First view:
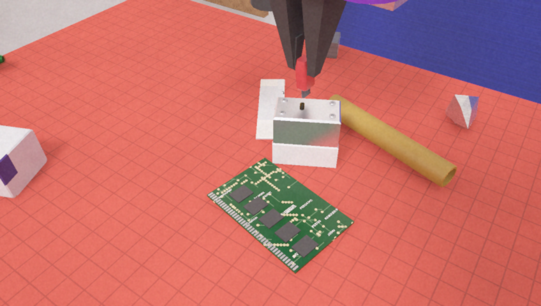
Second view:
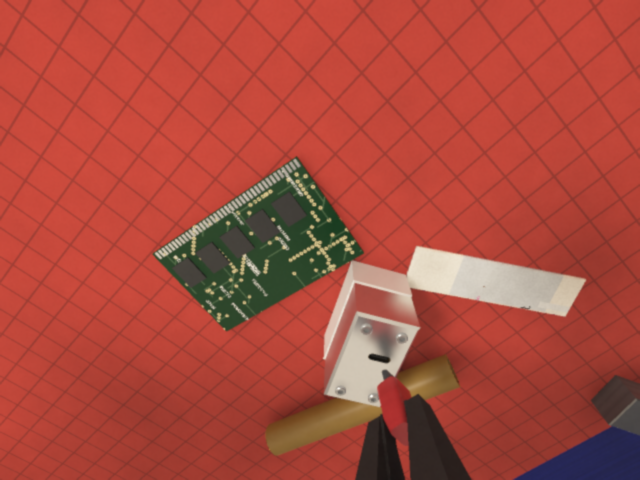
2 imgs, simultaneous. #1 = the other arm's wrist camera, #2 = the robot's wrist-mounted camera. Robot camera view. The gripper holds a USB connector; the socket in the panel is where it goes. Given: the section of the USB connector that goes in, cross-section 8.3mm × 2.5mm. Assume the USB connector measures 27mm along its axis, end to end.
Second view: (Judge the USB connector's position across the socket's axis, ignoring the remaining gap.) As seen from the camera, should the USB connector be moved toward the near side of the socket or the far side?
near
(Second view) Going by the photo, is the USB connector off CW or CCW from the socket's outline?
It's off 33° CW.
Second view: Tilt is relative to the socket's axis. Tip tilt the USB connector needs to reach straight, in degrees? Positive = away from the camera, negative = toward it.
-4°
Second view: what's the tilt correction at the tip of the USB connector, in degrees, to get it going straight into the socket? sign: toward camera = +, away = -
+4°
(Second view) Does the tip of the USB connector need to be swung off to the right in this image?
Yes.
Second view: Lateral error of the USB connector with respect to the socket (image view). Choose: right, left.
Right
